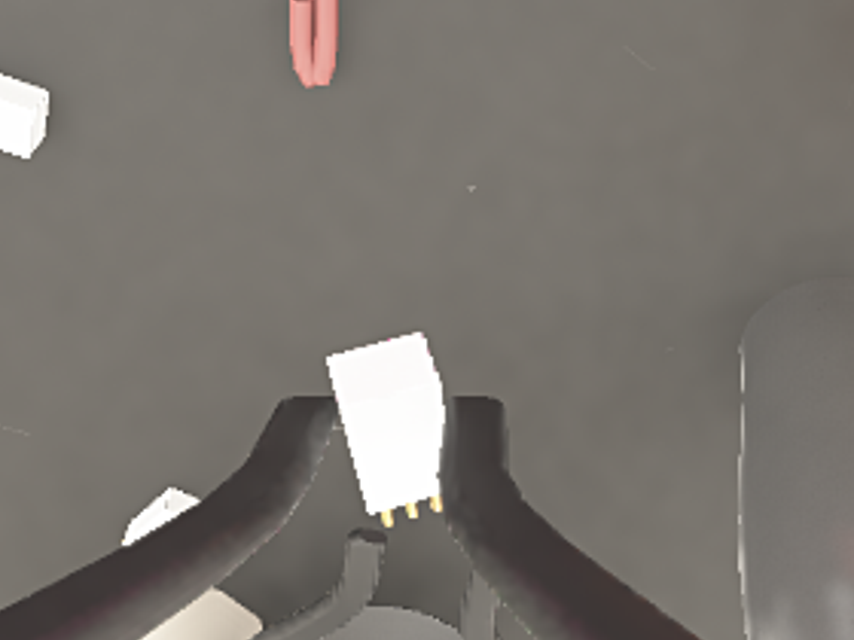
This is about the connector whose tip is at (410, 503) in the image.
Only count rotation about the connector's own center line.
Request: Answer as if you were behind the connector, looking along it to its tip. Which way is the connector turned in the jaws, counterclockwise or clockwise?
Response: counterclockwise
